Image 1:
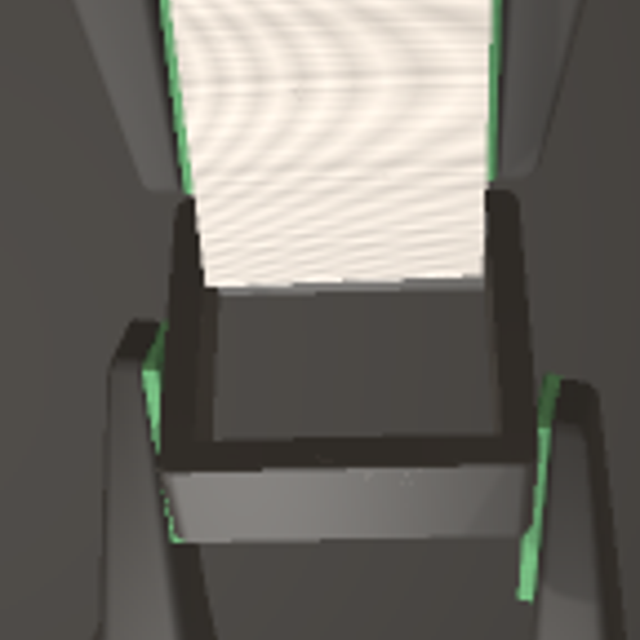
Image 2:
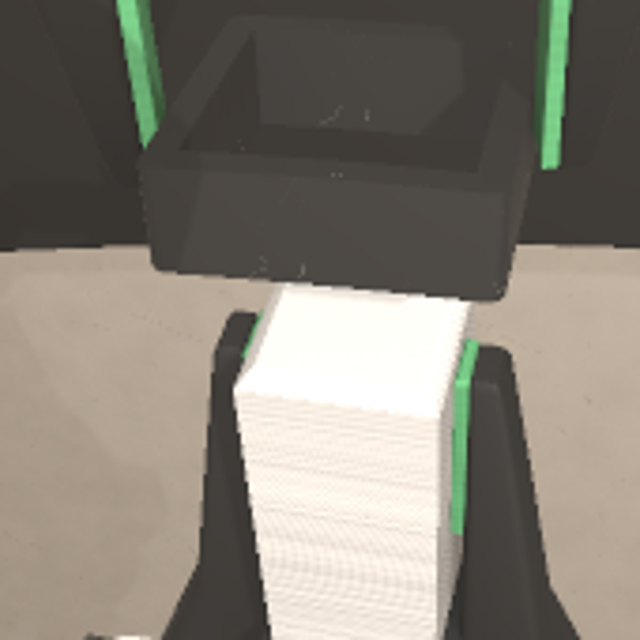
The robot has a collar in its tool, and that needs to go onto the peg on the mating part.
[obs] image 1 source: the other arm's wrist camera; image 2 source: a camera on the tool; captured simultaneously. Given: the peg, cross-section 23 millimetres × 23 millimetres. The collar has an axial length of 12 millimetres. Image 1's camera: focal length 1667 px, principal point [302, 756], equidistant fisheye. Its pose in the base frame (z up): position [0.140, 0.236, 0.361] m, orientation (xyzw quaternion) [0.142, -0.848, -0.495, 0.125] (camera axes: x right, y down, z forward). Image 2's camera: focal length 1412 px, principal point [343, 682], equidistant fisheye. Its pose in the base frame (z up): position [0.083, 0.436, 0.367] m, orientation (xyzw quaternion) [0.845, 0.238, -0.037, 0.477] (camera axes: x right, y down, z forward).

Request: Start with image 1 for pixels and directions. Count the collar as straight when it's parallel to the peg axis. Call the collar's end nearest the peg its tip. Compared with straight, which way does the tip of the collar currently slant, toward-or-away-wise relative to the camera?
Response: Toward the camera

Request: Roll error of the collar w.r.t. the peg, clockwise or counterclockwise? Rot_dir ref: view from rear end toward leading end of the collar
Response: counterclockwise

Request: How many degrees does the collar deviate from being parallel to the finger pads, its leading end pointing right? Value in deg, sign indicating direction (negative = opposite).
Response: 1

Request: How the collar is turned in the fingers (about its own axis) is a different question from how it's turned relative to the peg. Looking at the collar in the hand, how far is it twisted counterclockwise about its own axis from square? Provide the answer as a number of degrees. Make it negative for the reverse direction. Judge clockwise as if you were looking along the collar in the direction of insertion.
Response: -13

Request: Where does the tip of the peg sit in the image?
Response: [341, 212]

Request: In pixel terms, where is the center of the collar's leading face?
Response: [346, 318]

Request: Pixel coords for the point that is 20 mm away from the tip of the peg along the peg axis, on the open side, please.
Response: [347, 369]

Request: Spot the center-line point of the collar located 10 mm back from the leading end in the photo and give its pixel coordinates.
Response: [351, 380]

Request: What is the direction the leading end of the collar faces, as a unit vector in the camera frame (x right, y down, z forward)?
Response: [-0.06, -0.41, -0.91]

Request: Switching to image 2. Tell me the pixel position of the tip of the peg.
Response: [358, 318]

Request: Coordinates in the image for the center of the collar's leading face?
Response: [357, 194]

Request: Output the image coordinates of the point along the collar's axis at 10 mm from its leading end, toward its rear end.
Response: [355, 112]

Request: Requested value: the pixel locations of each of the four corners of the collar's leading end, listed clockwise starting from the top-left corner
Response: [240, 108], [540, 132], [503, 307], [147, 273]

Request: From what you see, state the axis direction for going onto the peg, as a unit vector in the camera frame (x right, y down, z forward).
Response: [0.04, 0.52, 0.85]

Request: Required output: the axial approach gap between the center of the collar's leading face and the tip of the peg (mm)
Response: 16

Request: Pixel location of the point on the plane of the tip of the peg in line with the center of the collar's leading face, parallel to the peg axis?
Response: [362, 301]

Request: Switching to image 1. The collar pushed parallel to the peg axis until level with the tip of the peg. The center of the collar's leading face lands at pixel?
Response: [341, 192]
